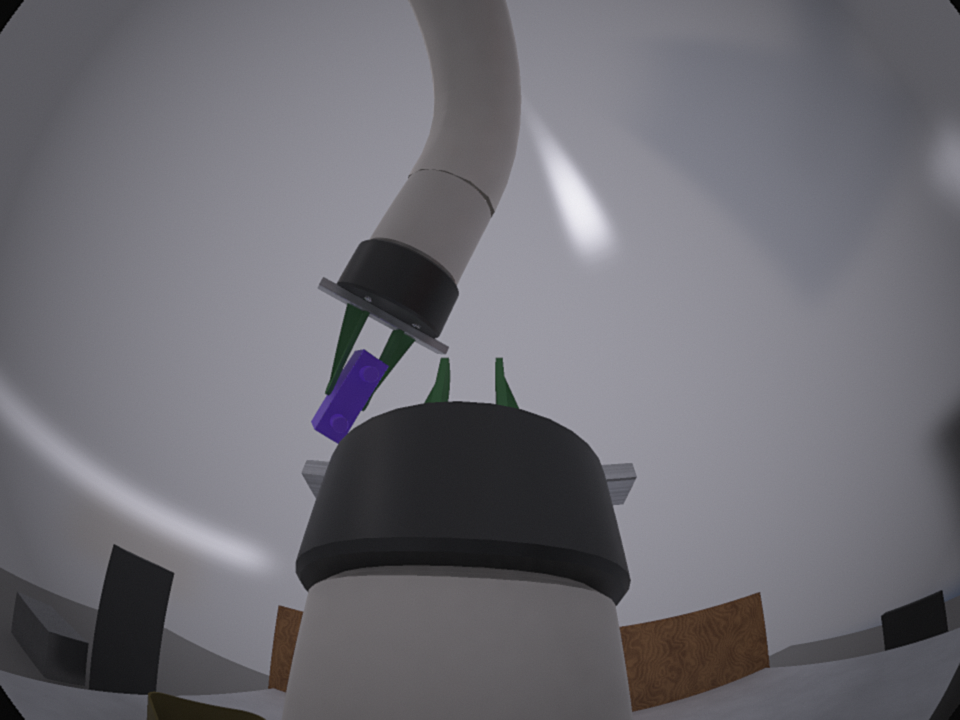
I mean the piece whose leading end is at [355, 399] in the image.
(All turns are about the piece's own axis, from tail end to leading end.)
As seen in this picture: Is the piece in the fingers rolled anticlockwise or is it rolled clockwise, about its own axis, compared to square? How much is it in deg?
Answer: 8 degrees clockwise

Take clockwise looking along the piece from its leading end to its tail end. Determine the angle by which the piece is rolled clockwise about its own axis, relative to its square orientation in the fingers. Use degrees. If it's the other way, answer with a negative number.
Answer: 8

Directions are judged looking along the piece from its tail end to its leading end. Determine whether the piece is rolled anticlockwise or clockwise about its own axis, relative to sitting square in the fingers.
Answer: Anticlockwise

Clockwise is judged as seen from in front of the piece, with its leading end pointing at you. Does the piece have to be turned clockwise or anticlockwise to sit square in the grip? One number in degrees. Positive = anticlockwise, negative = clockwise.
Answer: 8
